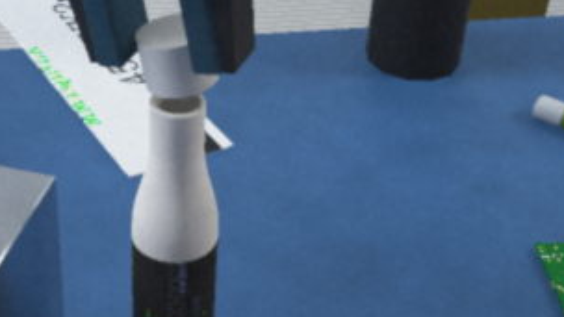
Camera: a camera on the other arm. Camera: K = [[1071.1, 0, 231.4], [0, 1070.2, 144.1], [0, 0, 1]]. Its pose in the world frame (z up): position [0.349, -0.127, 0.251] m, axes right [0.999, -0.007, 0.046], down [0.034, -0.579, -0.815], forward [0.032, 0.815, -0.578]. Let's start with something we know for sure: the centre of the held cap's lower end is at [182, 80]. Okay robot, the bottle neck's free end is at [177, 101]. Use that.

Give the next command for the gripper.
Tilt the held cap's upper end 11 degrees right and 3 degrees towards the camera, pivoting on its leading end. Move the held cap 1 mm left and 1 mm towards the camera. Then guide it straight on.

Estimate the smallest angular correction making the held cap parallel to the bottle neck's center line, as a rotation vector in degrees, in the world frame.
[3, 11, 0]

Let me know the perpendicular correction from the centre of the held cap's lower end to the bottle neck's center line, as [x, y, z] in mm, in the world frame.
[-1.1, -1.2, 0.0]

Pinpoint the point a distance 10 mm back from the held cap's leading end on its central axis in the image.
[175, 41]

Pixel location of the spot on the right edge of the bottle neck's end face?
[206, 101]

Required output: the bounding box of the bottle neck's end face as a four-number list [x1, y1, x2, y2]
[149, 85, 206, 116]

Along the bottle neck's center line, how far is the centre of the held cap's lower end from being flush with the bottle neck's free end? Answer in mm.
5 mm

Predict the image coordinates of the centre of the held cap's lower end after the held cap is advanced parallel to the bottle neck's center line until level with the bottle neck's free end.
[182, 98]

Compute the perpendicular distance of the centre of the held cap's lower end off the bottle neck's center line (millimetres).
2 mm
